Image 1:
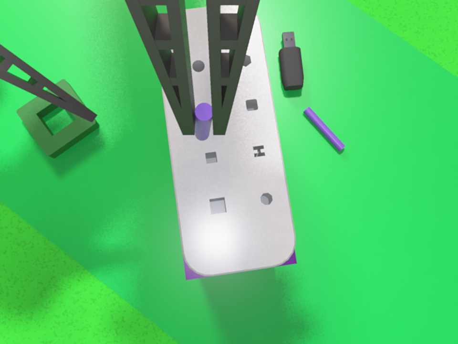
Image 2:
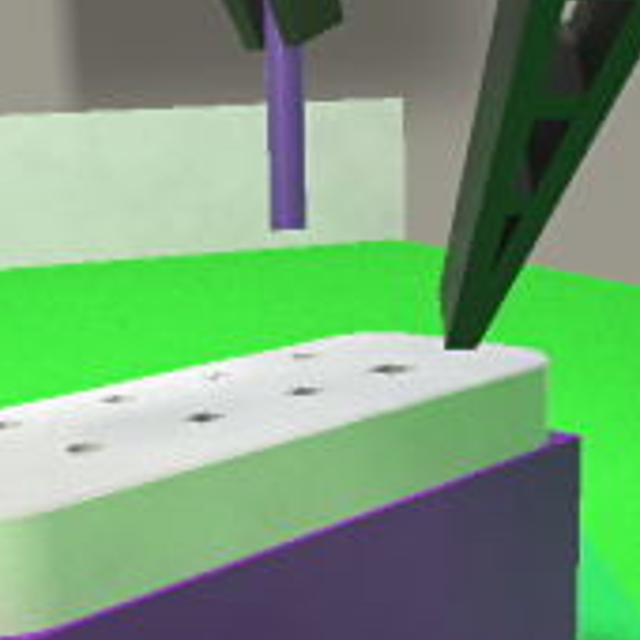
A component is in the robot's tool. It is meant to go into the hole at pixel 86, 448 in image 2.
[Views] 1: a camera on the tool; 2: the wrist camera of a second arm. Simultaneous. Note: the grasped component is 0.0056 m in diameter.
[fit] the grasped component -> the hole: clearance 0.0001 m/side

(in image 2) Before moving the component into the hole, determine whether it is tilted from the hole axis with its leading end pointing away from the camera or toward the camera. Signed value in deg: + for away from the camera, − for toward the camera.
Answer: -4
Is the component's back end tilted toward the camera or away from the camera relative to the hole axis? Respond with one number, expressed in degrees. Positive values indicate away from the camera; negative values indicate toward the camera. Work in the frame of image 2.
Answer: +4
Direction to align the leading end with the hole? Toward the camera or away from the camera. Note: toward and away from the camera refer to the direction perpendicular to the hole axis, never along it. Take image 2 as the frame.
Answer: toward
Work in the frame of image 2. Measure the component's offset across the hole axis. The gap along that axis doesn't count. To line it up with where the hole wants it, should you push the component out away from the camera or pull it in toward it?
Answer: Pull in
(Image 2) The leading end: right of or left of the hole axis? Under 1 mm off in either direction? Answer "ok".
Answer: right
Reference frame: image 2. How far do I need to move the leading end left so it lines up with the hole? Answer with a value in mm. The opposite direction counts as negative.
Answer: +31
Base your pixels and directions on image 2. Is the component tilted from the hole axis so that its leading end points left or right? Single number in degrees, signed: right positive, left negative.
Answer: -1
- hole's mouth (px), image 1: (198, 66)
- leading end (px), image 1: (202, 133)
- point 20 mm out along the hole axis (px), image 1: (196, 46)
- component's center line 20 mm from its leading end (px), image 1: (203, 122)
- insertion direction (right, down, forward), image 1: [-0.03, 0.15, 0.99]
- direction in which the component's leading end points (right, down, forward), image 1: [-0.08, 0.09, 0.99]
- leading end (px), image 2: (288, 230)
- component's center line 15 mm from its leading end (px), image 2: (286, 128)
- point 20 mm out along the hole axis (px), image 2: (73, 304)
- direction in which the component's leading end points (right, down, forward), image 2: [0.03, 0.98, 0.19]
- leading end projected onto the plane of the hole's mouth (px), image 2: (295, 399)
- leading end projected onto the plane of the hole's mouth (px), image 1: (203, 147)
